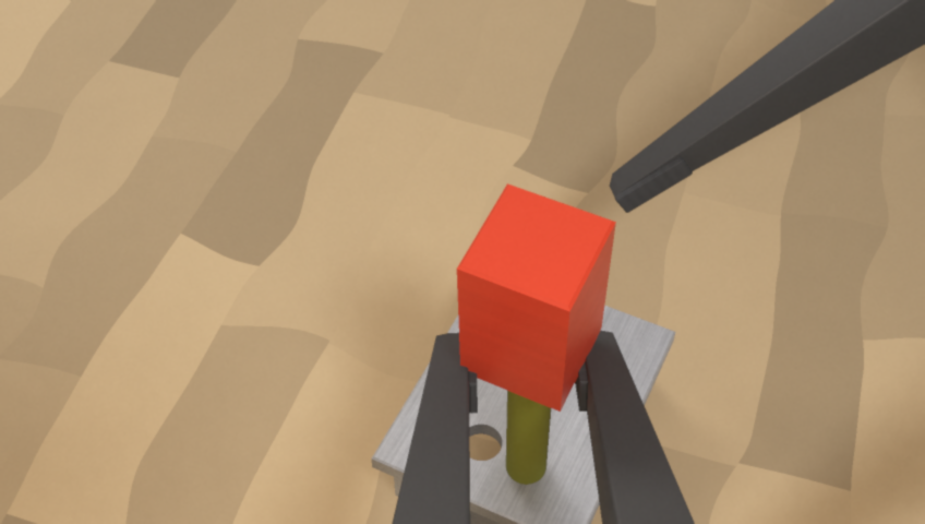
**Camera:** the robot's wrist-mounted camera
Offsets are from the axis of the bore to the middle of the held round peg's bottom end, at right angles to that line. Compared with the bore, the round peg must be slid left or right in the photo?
Left

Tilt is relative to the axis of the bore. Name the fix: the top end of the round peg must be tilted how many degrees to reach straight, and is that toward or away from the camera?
3 degrees away from the camera

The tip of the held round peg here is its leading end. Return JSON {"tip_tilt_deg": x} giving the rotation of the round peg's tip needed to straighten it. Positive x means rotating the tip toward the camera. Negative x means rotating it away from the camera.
{"tip_tilt_deg": 3}

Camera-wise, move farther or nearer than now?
Farther
